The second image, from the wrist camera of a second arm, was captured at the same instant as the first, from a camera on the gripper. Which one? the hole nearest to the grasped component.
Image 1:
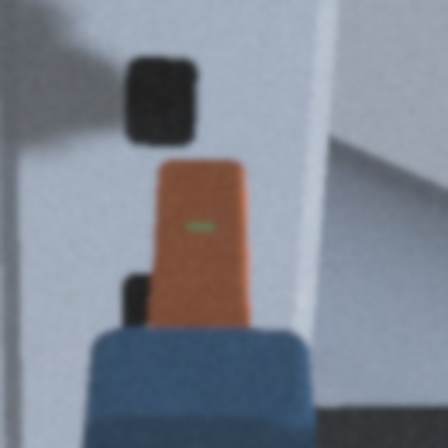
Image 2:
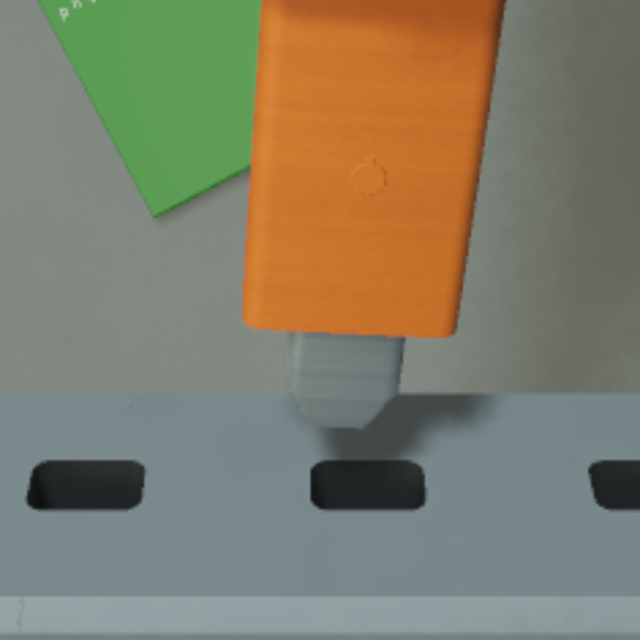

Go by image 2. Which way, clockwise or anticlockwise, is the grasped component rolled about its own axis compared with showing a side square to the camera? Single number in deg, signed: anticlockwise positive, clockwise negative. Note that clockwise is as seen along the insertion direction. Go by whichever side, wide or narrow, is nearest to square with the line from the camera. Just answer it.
6
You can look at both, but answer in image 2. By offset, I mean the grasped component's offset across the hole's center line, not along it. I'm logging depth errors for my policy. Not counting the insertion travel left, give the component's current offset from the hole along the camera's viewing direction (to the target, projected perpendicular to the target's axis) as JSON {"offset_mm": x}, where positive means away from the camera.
{"offset_mm": -4.2}
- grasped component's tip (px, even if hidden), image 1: (201, 187)
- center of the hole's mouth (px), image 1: (161, 102)
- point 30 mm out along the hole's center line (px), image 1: (160, 268)
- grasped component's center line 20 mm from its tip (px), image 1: (200, 290)
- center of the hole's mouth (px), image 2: (367, 485)
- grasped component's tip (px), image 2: (336, 415)
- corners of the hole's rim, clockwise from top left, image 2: (310, 460), (422, 460), (427, 510), (310, 510)
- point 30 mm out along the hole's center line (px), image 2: (376, 203)
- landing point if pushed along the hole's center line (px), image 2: (335, 513)
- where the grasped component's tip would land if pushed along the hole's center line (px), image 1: (200, 129)
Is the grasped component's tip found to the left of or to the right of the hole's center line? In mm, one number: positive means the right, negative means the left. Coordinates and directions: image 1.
4.0
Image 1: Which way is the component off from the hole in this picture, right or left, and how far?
Right, 4.0 mm
